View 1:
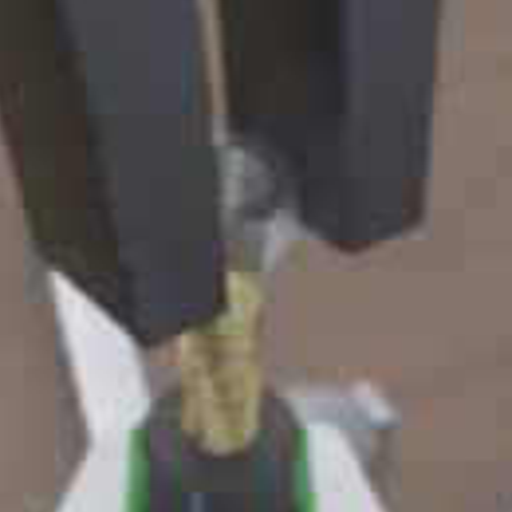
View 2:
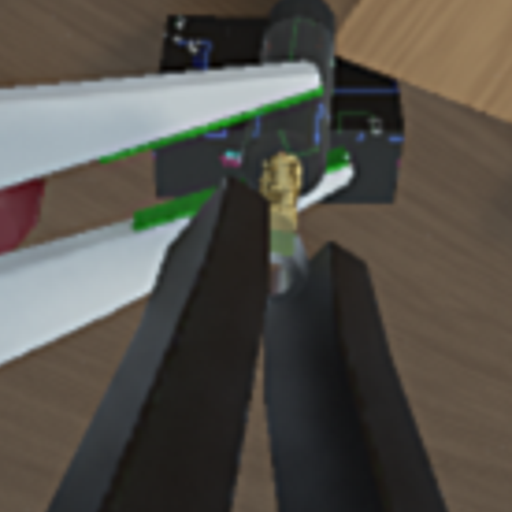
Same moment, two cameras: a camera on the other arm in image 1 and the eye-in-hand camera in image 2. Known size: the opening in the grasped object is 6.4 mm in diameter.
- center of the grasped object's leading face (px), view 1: (222, 231)
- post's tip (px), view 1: (221, 294)
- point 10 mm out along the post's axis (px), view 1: (222, 191)
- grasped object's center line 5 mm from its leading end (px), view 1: (225, 178)
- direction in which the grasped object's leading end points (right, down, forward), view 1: [-0.05, 0.66, 0.75]
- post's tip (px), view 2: (274, 226)
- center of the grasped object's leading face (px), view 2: (271, 253)
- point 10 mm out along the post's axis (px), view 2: (268, 270)
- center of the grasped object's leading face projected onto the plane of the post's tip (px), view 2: (274, 226)
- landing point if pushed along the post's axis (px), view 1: (221, 294)
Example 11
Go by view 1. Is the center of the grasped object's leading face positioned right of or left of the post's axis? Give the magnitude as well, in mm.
0 mm
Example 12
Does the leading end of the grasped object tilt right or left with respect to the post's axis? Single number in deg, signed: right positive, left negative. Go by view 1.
-3
